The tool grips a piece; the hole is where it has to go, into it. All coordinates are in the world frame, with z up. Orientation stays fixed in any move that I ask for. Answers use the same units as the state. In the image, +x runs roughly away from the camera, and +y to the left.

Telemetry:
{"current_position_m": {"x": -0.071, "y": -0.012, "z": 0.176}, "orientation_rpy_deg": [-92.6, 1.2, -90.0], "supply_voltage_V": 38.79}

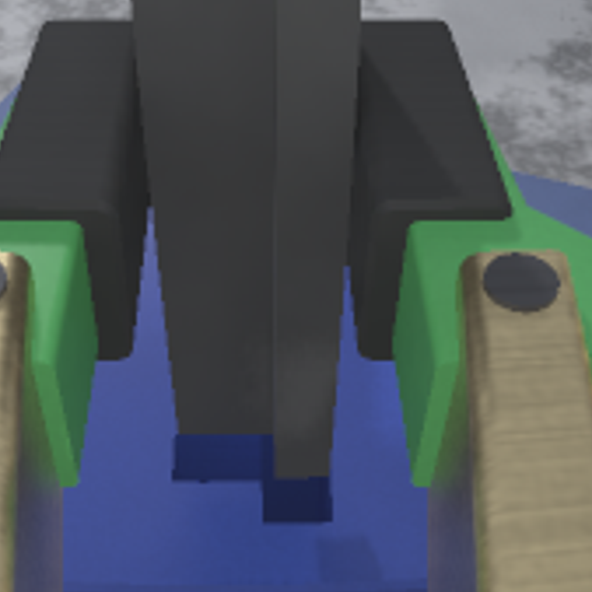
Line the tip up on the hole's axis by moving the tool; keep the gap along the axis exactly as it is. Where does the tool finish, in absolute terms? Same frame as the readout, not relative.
{"x": -0.070, "y": -0.012, "z": 0.176}
